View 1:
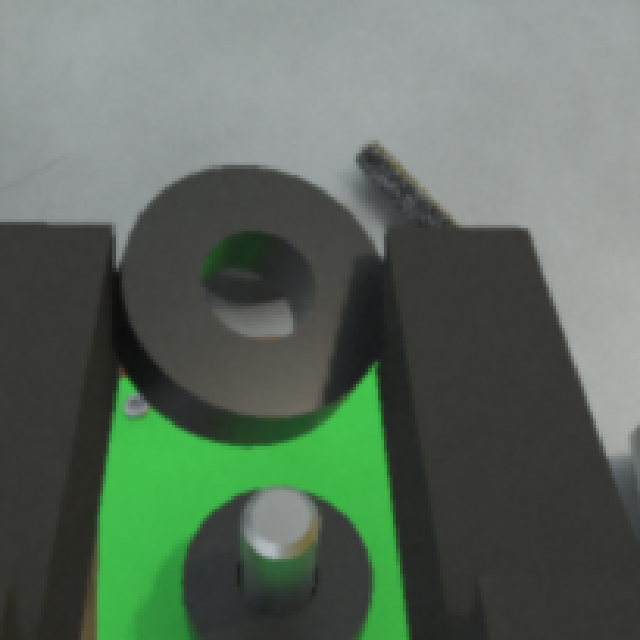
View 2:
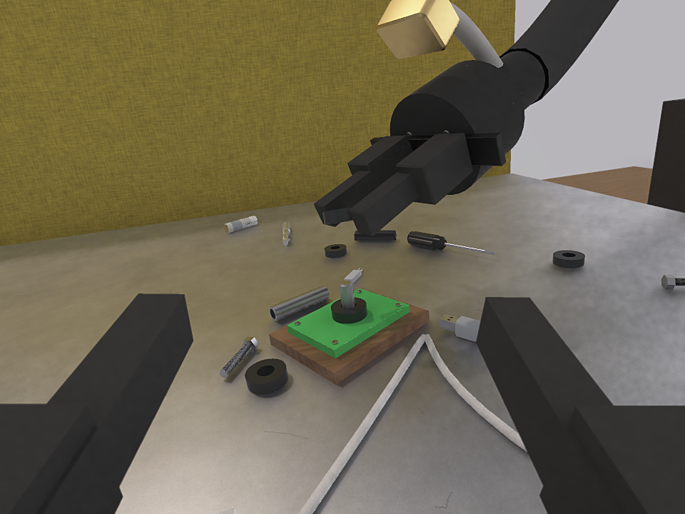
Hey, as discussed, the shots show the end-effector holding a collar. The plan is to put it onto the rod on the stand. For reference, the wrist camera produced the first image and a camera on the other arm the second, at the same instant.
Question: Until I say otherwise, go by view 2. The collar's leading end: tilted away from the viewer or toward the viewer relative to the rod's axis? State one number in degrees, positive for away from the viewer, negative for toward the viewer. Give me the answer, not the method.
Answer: -16
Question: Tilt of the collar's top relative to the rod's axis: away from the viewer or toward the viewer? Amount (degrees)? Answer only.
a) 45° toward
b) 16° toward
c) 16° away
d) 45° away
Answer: c
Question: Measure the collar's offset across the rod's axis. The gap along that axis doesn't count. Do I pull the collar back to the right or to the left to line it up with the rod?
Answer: left
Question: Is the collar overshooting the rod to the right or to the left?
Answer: right
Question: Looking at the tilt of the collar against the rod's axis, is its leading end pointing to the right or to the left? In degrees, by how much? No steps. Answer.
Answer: Right, 2°
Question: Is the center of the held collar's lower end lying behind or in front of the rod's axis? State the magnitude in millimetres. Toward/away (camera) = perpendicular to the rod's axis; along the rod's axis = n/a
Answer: In front, 4 mm
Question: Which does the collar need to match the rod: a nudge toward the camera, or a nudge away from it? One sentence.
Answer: It needs a nudge away from the camera.
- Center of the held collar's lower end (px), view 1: (239, 319)
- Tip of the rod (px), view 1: (281, 516)
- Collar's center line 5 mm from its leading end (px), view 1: (252, 296)
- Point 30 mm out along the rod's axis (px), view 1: (288, 385)
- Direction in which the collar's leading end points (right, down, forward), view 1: [-0.27, 0.55, 0.79]
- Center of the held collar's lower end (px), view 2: (344, 221)
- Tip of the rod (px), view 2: (345, 282)
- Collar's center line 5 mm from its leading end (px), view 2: (342, 213)
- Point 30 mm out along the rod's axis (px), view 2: (340, 240)
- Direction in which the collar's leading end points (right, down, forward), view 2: [0.15, 0.99, 0.08]
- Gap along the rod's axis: 43 mm
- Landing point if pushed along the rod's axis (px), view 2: (351, 284)
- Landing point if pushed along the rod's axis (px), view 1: (238, 523)
